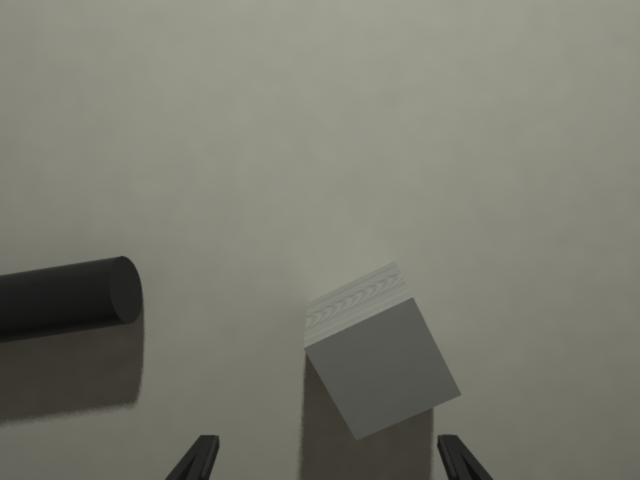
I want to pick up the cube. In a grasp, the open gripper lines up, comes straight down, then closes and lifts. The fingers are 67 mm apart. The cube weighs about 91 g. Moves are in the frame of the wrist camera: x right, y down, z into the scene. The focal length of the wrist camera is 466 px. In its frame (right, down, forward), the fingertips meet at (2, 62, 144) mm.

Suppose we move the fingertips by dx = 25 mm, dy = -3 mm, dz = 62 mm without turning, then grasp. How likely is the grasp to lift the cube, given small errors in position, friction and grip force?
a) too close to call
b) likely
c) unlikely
a

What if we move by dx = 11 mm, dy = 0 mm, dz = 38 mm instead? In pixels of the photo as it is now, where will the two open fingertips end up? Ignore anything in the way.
(268, 399) and (441, 398)

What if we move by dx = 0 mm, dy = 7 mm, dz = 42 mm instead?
(242, 413) and (410, 413)
